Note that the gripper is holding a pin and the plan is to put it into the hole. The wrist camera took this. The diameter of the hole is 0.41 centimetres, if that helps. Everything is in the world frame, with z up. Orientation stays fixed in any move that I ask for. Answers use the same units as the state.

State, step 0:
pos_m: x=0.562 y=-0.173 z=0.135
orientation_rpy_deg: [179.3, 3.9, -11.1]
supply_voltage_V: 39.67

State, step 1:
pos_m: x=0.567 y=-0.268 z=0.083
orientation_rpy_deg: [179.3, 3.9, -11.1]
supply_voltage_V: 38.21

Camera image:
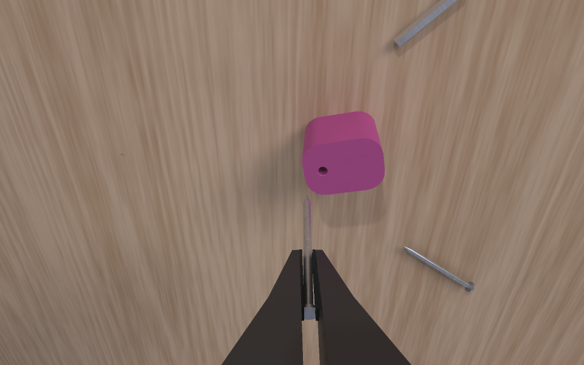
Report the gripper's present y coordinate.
-0.268 m
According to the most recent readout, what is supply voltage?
38.21 V
